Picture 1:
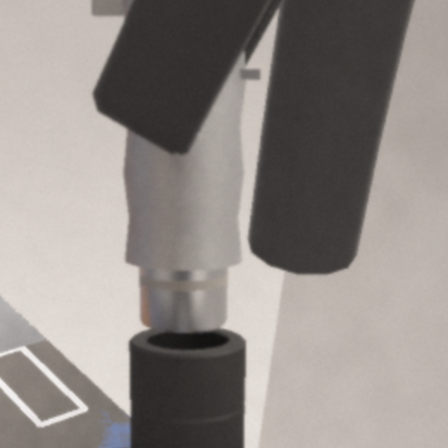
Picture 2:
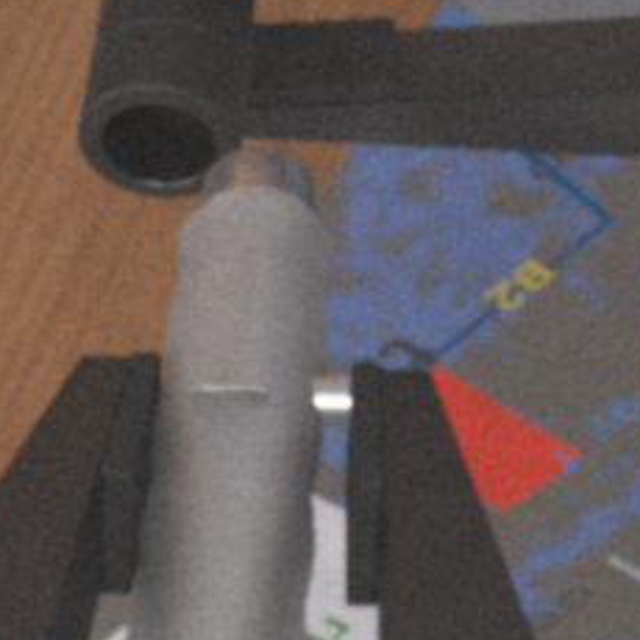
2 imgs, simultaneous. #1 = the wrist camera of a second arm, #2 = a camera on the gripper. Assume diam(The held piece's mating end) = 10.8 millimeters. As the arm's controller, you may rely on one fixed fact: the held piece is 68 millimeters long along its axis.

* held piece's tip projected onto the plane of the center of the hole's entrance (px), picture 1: (183, 360)
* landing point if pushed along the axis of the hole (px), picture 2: (265, 147)
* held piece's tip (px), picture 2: (262, 185)

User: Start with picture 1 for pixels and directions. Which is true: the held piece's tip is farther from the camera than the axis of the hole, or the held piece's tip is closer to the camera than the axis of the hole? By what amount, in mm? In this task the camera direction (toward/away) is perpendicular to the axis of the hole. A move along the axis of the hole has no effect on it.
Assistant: 10 mm closer

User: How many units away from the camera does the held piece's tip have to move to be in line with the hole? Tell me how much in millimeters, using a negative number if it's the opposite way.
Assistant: 10
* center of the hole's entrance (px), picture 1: (187, 338)
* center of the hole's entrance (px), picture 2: (159, 146)
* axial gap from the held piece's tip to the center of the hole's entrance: 5 mm
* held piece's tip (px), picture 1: (183, 322)
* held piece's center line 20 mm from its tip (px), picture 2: (245, 357)
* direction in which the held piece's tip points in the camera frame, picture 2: [0.07, -0.79, 0.61]
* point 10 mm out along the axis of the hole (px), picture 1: (187, 264)

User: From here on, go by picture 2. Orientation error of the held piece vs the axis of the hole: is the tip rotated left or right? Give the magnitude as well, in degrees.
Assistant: 1° right

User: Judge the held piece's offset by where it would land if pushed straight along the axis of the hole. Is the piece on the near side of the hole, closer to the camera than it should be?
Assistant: Yes

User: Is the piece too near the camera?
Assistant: Yes
